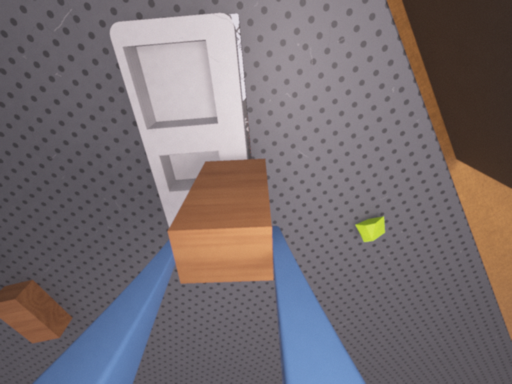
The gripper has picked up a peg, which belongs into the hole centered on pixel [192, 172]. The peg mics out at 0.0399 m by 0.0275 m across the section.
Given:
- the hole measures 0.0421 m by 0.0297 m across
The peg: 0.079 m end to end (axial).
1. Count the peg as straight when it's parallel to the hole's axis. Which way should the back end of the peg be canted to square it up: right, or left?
It should be canted right.
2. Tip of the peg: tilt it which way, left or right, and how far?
2.9° to the left
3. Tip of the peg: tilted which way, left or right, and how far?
2.9° to the right
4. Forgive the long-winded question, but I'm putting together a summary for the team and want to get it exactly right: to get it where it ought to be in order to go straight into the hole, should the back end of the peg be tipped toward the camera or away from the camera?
Away
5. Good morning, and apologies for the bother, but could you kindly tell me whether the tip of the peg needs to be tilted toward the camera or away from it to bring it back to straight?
Toward
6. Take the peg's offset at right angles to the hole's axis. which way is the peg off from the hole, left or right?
right
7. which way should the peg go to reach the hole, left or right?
left
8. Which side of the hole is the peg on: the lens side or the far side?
the lens side
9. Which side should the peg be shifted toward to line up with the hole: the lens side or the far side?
the far side
